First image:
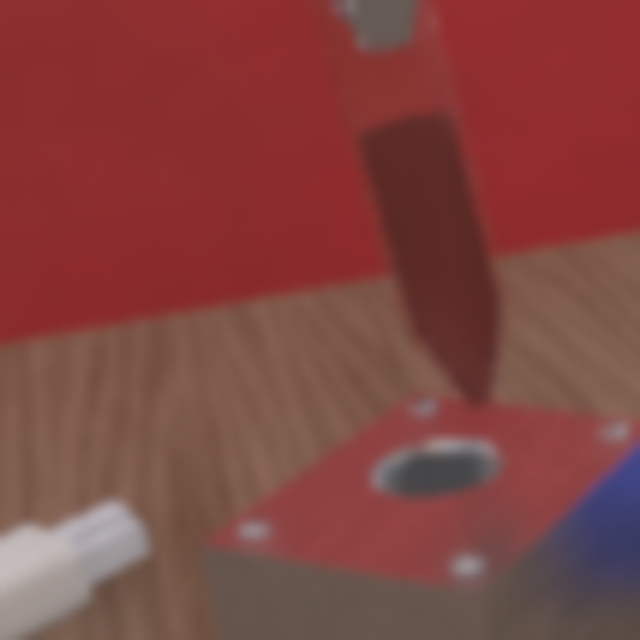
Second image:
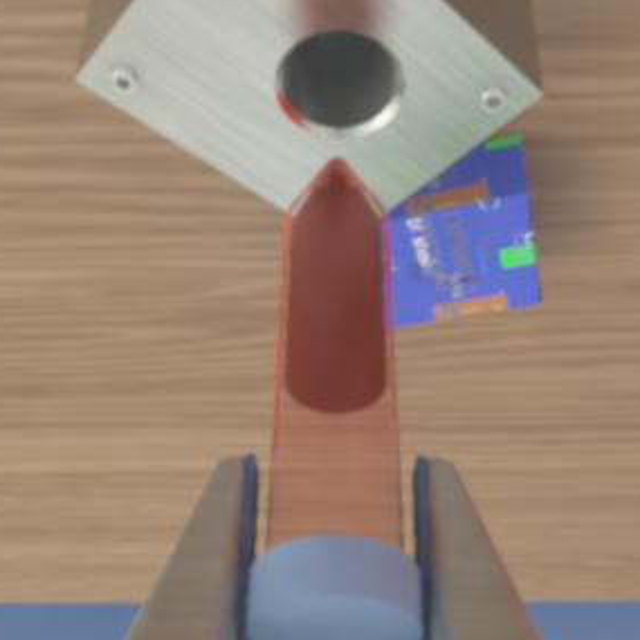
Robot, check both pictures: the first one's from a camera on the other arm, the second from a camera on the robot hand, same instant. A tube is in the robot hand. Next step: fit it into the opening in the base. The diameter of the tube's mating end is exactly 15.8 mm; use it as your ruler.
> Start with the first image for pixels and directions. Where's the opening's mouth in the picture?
(438, 468)

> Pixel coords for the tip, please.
(481, 405)

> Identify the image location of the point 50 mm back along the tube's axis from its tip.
(393, 83)

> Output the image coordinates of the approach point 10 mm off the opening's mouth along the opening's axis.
(430, 407)

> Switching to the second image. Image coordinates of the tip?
(336, 167)

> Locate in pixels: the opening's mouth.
(339, 87)

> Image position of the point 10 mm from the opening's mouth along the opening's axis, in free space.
(339, 134)

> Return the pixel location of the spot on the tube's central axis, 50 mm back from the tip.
(335, 421)

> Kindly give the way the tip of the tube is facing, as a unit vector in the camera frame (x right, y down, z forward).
[0.01, -0.83, 0.55]

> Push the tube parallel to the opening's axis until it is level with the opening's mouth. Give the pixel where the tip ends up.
(337, 126)

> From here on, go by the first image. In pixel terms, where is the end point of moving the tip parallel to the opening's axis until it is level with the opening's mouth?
(488, 459)

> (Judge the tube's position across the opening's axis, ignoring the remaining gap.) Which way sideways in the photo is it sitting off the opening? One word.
right

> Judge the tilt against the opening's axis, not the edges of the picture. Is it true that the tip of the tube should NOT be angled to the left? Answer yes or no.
no

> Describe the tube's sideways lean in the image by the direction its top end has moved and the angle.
Left, 7°

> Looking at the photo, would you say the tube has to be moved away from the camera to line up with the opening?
No

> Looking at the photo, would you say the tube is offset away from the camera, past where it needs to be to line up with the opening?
Yes
